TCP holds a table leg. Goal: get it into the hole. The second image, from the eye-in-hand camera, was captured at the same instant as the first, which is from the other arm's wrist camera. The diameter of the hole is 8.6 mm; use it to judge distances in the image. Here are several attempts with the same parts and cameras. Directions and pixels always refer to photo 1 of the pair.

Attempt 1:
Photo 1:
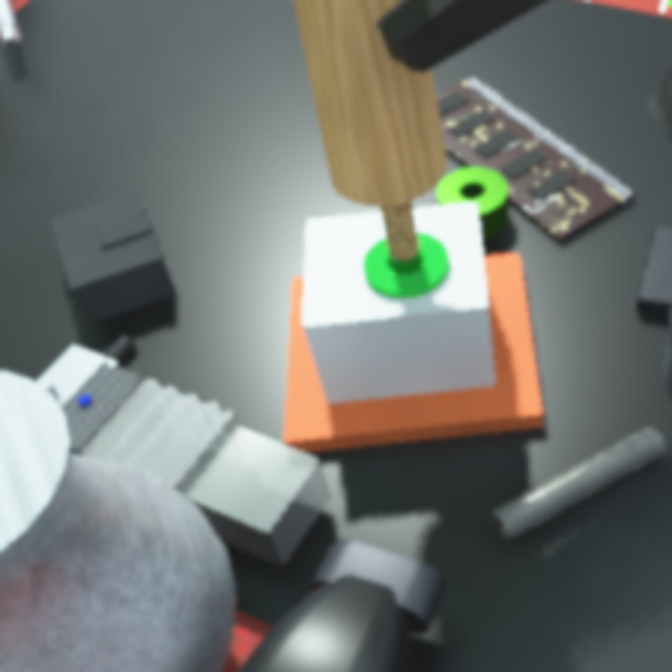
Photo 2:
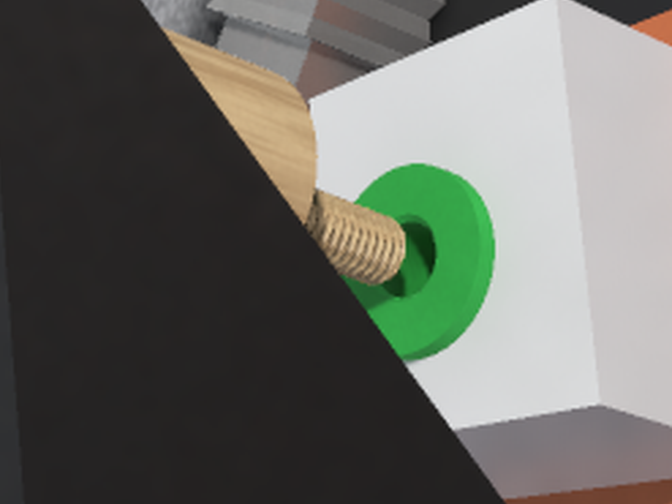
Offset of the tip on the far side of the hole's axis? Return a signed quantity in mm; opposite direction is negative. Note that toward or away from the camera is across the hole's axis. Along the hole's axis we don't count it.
0.1

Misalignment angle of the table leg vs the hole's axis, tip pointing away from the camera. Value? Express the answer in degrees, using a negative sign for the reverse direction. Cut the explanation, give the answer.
-3
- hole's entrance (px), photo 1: [405, 261]
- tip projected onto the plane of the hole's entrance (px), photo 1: [406, 260]

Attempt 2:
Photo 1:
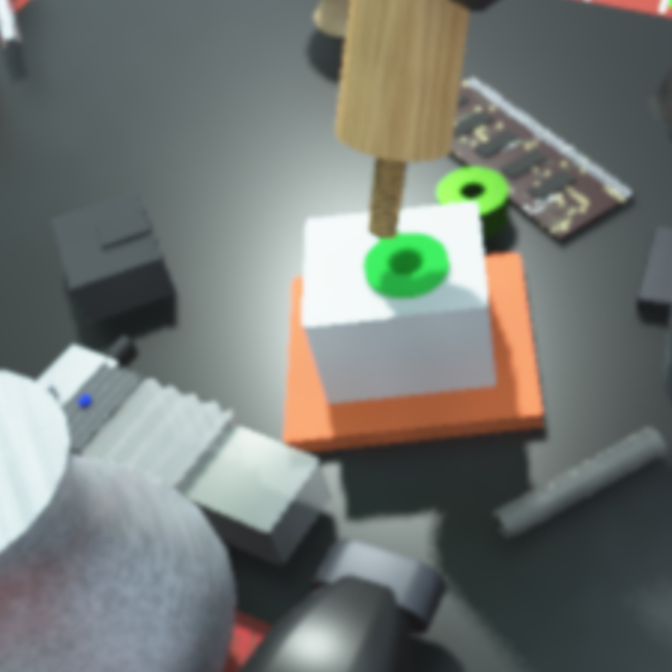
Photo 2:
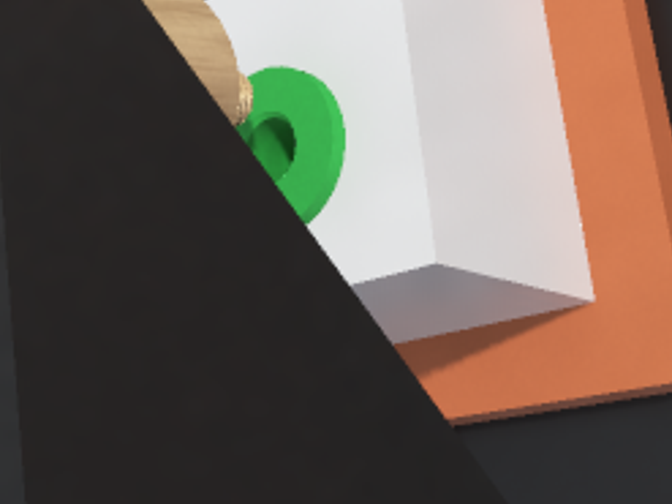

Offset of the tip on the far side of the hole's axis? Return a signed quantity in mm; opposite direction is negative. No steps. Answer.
2.2

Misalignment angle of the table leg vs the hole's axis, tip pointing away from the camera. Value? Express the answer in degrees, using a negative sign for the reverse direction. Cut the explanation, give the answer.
-15
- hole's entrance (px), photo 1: [405, 261]
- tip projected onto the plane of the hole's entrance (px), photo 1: [387, 258]

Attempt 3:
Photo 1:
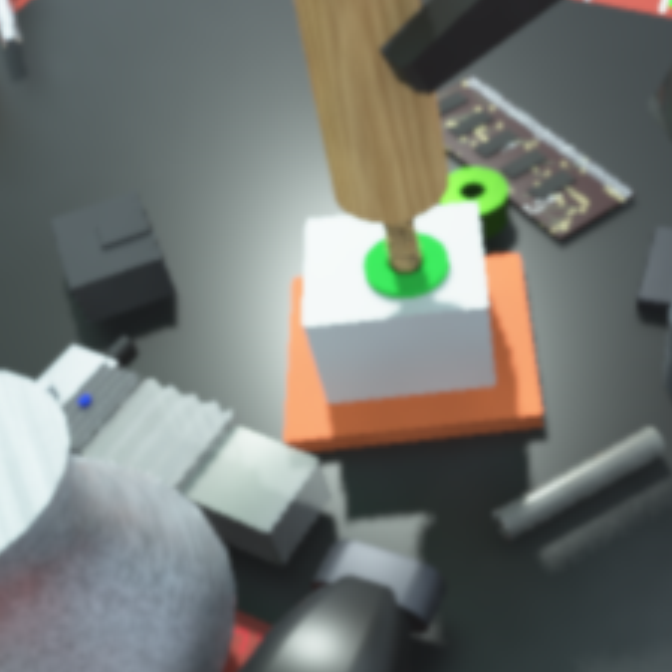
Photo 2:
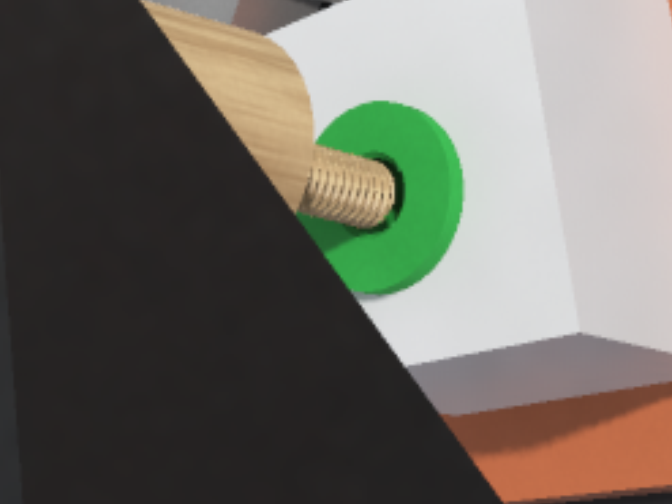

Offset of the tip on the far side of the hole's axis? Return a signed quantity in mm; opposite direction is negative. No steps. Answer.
0.0

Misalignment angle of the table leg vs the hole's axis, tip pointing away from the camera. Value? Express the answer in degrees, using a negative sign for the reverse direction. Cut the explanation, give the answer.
0
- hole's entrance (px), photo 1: [405, 261]
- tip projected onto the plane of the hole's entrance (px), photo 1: [405, 261]

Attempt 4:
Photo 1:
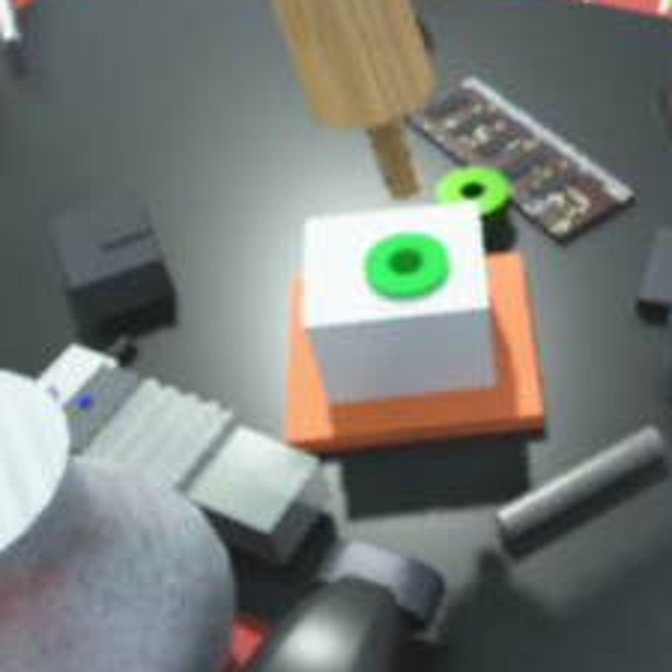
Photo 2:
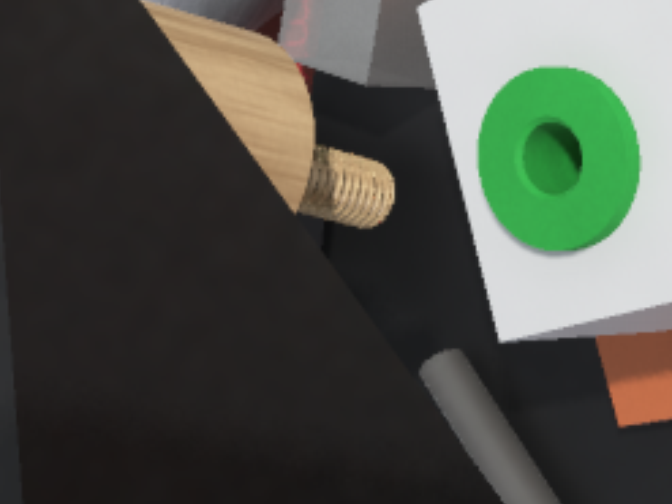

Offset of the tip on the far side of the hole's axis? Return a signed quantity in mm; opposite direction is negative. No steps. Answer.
-4.6

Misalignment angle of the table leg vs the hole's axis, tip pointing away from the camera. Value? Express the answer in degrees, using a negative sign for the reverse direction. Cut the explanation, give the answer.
-10
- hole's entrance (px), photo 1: [405, 261]
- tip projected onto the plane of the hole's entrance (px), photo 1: [419, 272]
